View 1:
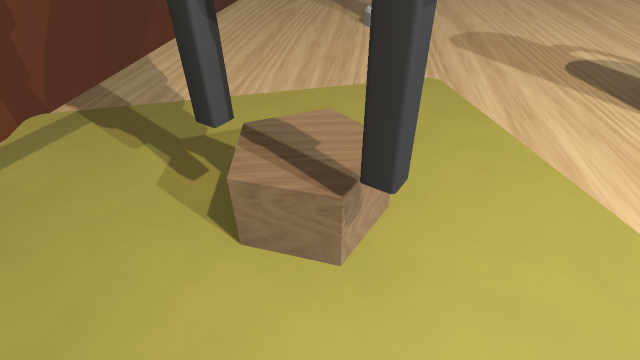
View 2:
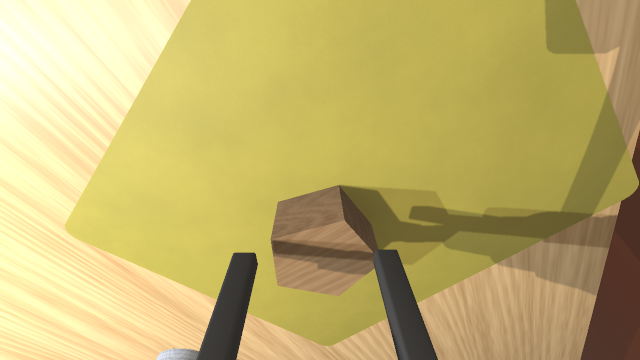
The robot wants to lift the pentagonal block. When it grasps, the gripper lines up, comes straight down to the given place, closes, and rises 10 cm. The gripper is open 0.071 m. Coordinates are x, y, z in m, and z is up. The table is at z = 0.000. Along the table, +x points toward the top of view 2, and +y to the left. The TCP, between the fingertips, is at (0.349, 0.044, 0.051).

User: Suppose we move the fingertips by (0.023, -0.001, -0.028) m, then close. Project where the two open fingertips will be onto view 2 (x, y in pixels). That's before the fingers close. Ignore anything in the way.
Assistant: (262, 200) and (371, 198)

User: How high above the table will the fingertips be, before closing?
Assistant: 0.022 m

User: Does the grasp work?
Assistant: No.
